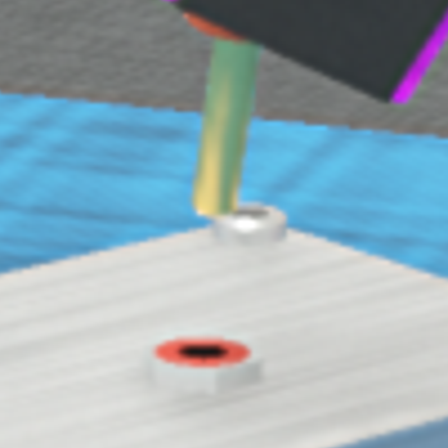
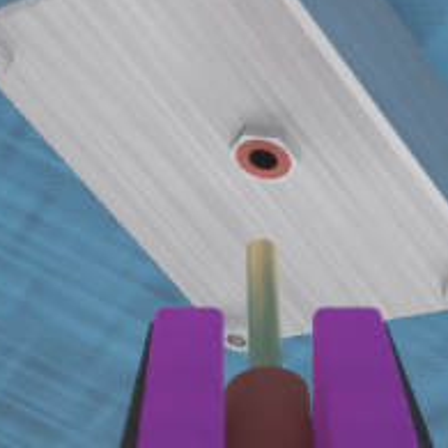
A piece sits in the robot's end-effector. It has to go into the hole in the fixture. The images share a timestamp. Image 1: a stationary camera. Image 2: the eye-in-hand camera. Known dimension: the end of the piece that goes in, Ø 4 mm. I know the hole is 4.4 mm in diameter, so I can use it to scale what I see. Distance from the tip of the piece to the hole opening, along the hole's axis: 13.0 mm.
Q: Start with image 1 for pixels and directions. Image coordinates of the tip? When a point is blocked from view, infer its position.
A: (213, 210)

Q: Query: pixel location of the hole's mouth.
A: (202, 352)

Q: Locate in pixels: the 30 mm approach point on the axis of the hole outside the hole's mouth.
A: (212, 7)

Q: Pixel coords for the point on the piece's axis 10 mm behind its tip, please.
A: (228, 104)

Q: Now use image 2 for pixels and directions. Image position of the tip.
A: (261, 245)

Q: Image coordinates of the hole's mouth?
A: (263, 159)

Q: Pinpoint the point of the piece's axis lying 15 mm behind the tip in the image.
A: (265, 365)

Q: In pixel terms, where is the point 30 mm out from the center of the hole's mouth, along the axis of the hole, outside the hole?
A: (217, 384)

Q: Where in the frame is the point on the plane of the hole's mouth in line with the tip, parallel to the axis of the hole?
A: (276, 160)

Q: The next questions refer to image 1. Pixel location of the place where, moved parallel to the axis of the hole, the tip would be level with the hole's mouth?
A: (208, 359)

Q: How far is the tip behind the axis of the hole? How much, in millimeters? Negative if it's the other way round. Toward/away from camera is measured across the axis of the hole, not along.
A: -1.9

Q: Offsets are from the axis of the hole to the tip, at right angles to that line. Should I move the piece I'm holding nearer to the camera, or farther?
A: I should move it farther.

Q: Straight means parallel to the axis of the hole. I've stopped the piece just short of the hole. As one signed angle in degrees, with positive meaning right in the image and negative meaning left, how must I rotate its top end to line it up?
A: -6.0°

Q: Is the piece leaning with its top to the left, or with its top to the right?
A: Top to the right

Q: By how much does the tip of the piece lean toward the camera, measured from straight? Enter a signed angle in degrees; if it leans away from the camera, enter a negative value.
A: -11.4°

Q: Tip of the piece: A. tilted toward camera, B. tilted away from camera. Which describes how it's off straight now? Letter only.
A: B
